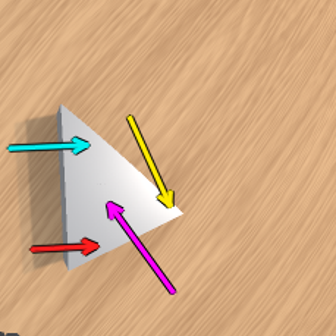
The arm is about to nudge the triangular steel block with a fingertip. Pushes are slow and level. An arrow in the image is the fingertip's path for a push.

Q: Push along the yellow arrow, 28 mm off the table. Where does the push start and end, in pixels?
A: From (129, 117) to (169, 205)

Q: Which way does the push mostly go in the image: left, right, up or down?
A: down

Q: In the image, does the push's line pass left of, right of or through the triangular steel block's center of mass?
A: Right of it

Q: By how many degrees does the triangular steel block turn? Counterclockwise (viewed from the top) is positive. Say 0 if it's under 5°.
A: -12
